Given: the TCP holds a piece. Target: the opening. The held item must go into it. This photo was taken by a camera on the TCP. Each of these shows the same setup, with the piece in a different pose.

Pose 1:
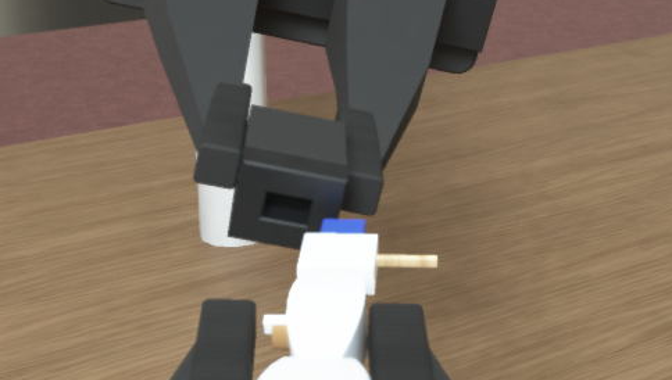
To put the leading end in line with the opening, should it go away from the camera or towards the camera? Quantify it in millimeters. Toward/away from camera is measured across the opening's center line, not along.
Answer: Towards, 1.9 mm
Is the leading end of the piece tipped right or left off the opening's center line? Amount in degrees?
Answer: Right, 7°
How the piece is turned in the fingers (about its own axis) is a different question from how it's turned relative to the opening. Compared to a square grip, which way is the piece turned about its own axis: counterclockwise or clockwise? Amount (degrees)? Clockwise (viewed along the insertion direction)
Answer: Counterclockwise, 6°
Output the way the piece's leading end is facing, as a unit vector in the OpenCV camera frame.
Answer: [0.11, -0.39, 0.91]

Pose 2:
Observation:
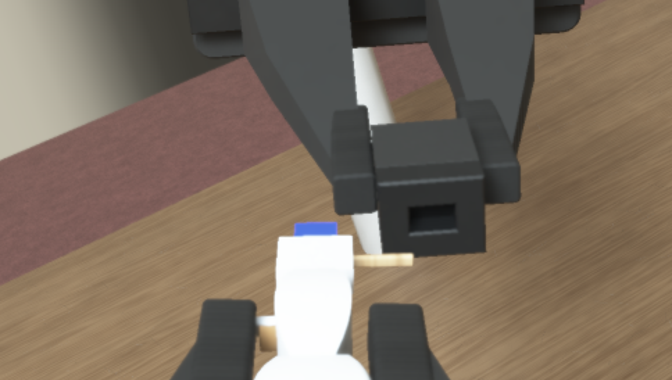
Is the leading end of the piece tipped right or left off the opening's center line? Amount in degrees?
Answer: Right, 1°
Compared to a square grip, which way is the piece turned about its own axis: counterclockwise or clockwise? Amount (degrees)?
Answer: Counterclockwise, 4°
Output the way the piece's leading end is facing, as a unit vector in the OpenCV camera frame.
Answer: [0.00, -0.36, 0.93]

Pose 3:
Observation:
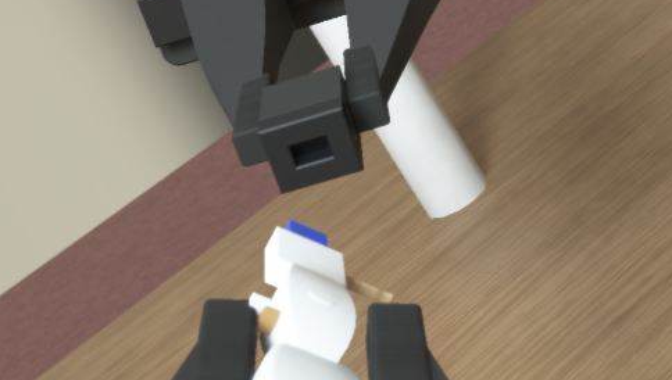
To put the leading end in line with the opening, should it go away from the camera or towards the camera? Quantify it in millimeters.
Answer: Away, 3.5 mm
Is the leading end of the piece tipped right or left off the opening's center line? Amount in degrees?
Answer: Left, 2°
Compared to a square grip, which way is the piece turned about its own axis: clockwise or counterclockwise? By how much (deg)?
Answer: Clockwise, 25°
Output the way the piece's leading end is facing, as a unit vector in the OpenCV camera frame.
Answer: [-0.05, -0.34, 0.94]

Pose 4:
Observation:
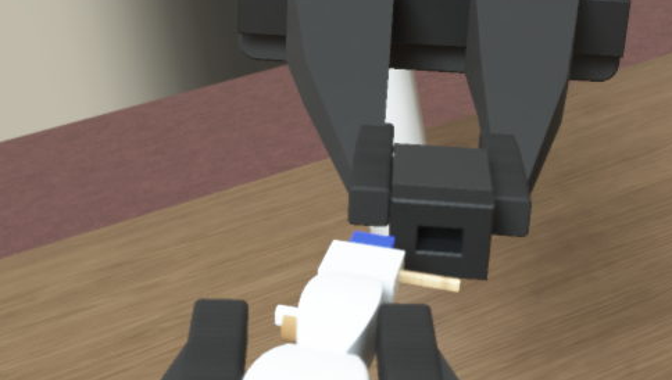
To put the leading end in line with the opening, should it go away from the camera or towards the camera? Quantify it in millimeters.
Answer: Away, 3.9 mm
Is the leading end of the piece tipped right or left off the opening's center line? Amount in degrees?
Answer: Right, 10°
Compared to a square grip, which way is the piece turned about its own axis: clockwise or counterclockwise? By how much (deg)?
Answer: 0°
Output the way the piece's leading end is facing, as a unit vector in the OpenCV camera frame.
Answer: [0.24, -0.29, 0.93]

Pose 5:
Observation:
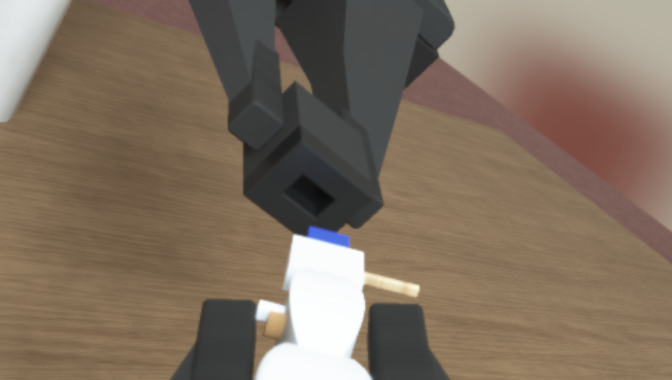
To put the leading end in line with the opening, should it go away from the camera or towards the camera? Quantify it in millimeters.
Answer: Towards, 2.2 mm
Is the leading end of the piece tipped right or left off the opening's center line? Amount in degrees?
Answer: Right, 6°
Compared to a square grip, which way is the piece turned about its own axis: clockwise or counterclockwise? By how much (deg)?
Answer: Clockwise, 13°
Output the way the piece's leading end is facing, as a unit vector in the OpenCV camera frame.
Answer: [0.04, -0.30, 0.95]

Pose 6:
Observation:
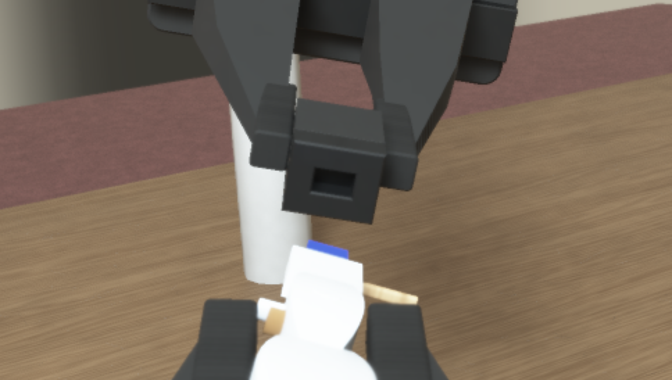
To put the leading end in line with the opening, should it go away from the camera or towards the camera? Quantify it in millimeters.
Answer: Towards, 1.4 mm
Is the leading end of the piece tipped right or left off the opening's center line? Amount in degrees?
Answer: Right, 2°
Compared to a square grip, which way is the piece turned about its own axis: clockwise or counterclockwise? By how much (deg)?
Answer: Clockwise, 14°
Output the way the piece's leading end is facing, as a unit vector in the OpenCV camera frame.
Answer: [0.03, -0.20, 0.98]

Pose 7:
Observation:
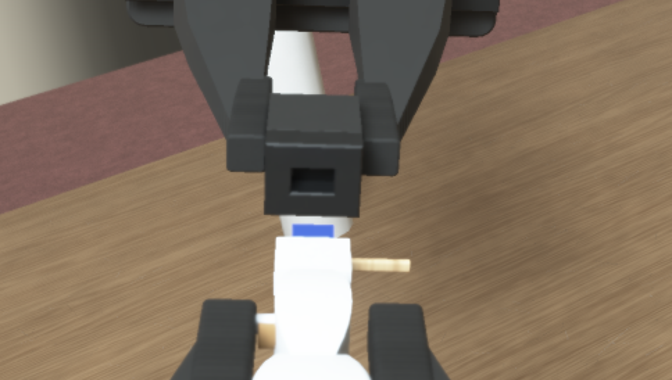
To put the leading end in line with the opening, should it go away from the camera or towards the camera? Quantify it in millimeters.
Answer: 0.0 mm
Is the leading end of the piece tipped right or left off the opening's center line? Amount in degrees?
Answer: 0°
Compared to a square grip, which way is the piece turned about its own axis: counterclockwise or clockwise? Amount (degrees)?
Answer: 0°
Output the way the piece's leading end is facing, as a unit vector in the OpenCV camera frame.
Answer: [-0.02, -0.35, 0.94]

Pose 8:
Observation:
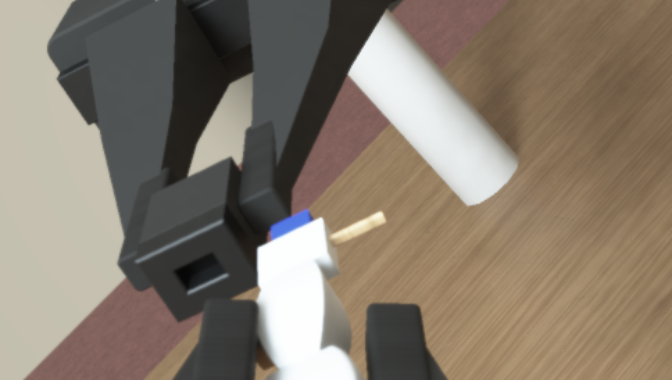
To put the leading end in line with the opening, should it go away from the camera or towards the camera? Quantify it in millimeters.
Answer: Away, 14.7 mm
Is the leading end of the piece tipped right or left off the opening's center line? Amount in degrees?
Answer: Left, 3°
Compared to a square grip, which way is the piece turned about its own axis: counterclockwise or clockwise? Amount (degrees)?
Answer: Counterclockwise, 30°
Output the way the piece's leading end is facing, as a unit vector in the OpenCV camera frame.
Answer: [-0.08, -0.41, 0.91]
